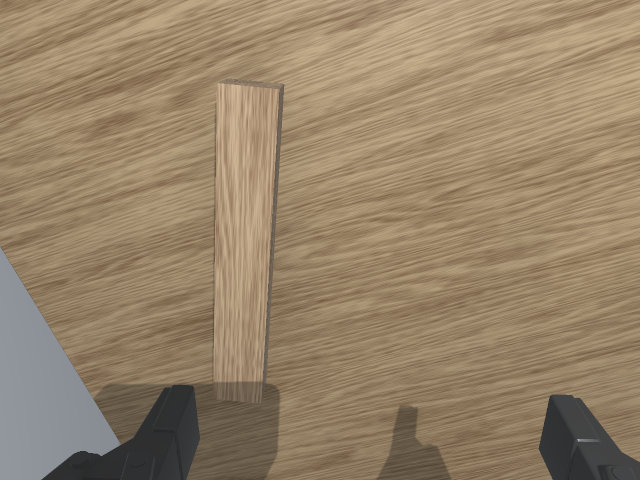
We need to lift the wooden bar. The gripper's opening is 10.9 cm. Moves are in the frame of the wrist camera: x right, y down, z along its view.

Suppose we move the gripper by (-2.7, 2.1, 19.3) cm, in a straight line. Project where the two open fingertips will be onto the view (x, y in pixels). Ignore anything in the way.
(224, 350) and (382, 353)

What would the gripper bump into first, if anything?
The wooden bar

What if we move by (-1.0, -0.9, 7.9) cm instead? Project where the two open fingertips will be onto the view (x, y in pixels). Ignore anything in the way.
(216, 338) and (448, 343)

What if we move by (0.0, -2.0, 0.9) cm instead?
(203, 345) and (531, 352)
